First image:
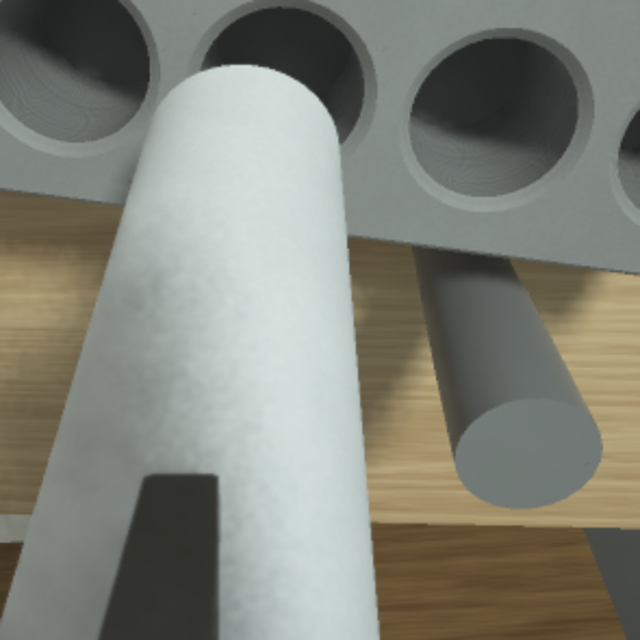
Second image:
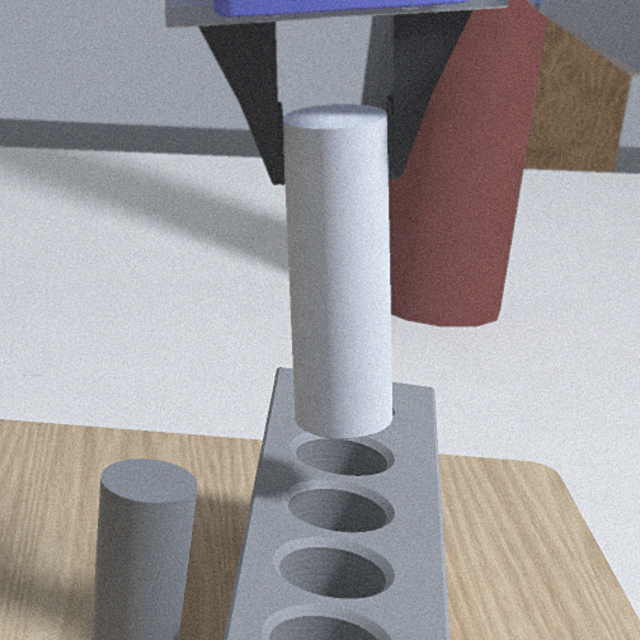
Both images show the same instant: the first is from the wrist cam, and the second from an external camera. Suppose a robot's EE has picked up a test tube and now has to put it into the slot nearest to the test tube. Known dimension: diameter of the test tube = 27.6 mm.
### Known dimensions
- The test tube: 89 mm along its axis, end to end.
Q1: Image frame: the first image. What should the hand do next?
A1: Tilt the test tube's tail end 8.6 degrees to the near side, pivoting on its tip. Move the test tube 4.7 mm right and 1.5 mm to the near side. Then push it straight in.
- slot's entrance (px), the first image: [280, 95]
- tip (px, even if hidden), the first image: [242, 152]
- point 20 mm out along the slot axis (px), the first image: [277, 135]
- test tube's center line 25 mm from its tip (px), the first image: [232, 255]
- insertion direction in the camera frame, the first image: [0.05, -0.49, 0.87]
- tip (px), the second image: [343, 420]
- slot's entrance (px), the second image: [338, 505]
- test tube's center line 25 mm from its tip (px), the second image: [341, 339]
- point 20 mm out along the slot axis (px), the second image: [346, 442]
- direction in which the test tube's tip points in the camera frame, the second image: [0.08, 0.94, 0.34]
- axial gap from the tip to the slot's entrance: 24.5 mm
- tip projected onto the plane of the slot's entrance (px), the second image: [333, 497]
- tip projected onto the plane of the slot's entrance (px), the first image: [251, 101]
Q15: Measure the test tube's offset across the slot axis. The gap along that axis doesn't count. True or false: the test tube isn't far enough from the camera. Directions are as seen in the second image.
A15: False
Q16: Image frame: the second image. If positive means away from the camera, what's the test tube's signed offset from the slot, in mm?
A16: +4.7 mm
